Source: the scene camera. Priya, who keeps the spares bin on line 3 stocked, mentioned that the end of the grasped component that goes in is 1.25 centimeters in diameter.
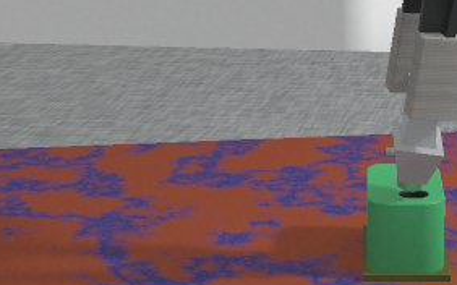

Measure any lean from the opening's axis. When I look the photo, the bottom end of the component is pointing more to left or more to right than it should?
left

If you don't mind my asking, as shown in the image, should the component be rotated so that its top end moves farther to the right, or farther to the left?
Its top end should move 9° farther to the left.

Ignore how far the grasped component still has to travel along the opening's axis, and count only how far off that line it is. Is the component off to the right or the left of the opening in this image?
The left

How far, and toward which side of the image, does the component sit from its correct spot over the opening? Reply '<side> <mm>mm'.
left 2mm

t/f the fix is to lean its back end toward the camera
false

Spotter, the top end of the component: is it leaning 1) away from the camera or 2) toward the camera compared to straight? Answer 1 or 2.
2

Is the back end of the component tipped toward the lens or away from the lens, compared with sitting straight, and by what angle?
Toward the lens, 8°
